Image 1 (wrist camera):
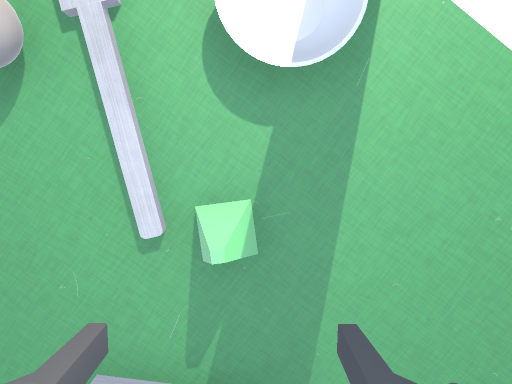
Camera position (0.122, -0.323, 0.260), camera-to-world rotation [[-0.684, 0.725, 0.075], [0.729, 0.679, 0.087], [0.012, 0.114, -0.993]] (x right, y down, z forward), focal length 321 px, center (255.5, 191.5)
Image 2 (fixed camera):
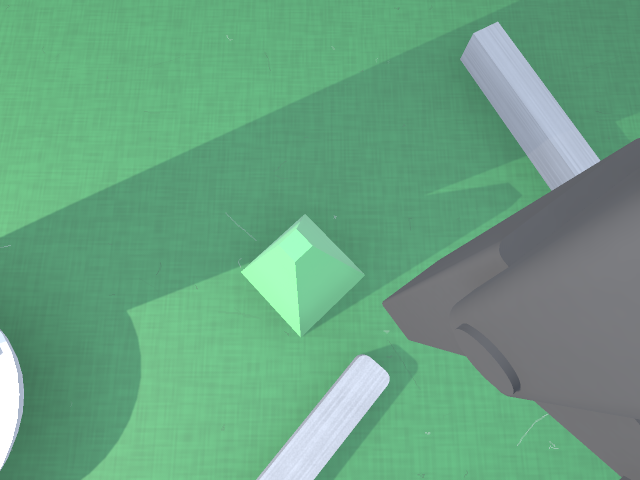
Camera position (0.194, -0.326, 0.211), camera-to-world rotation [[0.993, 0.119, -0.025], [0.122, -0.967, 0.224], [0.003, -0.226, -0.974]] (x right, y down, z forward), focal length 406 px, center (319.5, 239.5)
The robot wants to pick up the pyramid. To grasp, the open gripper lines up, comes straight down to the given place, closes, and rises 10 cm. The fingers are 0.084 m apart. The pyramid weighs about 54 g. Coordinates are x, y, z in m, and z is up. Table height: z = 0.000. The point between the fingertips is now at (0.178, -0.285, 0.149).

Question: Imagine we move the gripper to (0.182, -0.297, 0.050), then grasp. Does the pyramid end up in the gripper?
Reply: Yes.
